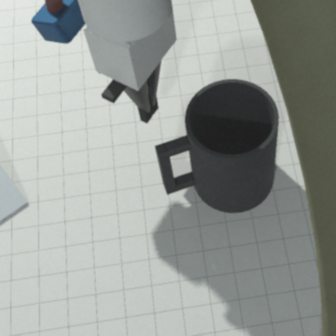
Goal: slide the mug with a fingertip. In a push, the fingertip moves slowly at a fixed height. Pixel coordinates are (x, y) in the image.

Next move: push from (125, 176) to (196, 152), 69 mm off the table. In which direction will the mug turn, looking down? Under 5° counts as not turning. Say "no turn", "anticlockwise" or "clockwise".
no turn
